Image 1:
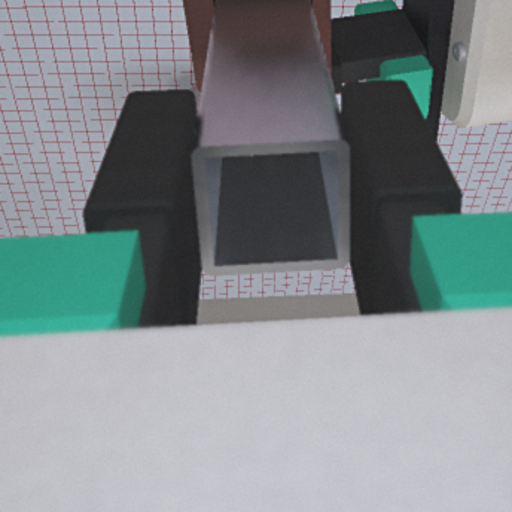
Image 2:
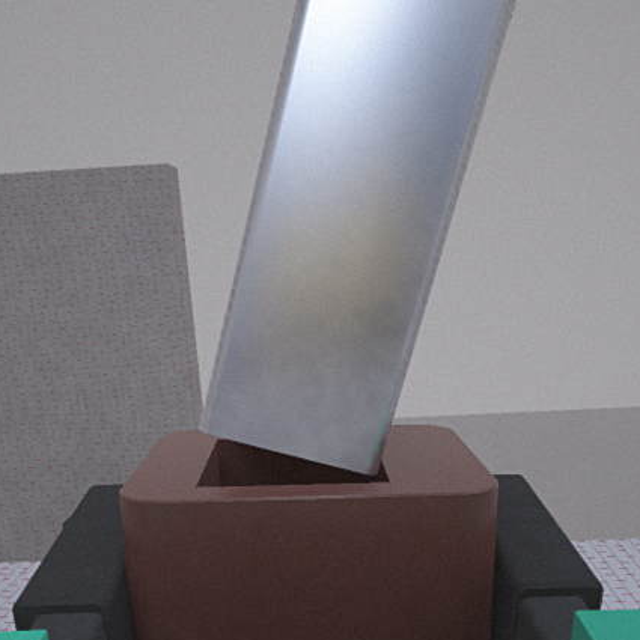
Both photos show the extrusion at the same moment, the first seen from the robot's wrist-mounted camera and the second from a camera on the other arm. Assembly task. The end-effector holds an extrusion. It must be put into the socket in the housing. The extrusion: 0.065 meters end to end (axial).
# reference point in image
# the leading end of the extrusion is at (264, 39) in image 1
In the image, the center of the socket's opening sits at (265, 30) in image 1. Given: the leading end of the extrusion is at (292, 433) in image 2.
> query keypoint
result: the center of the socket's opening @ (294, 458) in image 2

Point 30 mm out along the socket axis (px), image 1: (273, 124)
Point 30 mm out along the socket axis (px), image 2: (287, 196)
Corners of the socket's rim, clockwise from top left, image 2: (217, 439), (371, 435), (390, 482), (195, 487)
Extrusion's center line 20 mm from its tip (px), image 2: (335, 268)
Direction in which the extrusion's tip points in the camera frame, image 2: [-0.26, 0.94, 0.23]
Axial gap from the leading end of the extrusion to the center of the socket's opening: 3 mm
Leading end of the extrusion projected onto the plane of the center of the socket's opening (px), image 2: (292, 457)
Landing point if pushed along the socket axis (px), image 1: (263, 31)
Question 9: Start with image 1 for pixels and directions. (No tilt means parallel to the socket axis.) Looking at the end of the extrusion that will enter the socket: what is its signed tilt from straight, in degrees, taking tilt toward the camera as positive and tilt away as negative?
-15.8°
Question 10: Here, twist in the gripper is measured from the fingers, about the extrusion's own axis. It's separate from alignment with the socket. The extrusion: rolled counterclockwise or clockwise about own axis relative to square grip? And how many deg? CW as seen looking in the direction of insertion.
0.3° counterclockwise
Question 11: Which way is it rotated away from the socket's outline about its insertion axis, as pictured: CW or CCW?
CW
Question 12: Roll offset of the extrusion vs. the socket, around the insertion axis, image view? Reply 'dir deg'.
cw 1.6
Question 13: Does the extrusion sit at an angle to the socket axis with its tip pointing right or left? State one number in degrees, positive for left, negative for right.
-0.5
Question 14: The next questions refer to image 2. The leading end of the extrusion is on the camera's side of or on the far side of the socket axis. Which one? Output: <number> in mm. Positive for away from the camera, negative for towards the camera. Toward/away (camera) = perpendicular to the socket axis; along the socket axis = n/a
0
